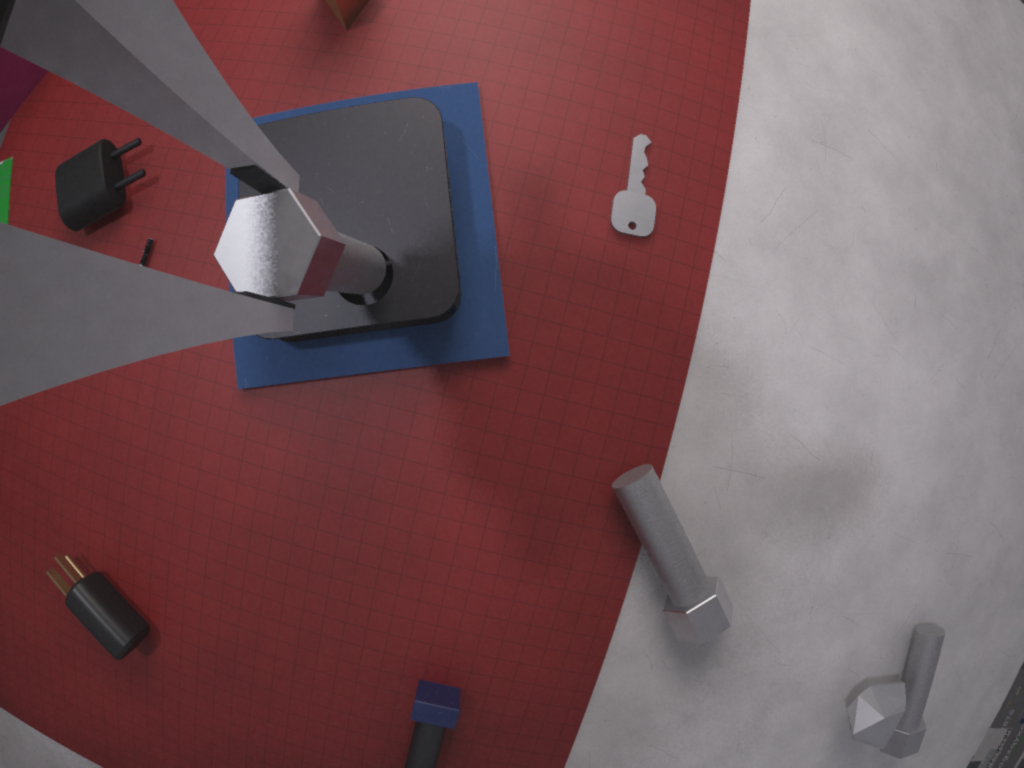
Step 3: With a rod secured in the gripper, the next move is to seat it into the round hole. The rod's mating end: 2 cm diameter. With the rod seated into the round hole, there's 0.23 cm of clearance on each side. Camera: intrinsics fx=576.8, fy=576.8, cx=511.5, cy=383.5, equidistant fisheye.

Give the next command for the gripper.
Tilt the rod's tail end 5 deg right and 6 deg up in the image, pivoting on its tip. Move the rod 1.8 mm down in the image. Then push it straight in.

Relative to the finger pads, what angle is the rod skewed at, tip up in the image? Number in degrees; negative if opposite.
5
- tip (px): [361, 269]
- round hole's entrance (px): [363, 275]
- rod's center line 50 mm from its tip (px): [315, 257]
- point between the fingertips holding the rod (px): [286, 253]
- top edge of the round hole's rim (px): [364, 245]
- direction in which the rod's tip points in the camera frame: [0.04, -0.12, 0.99]
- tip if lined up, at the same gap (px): [361, 273]
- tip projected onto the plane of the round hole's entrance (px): [363, 270]
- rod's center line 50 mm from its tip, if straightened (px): [329, 241]
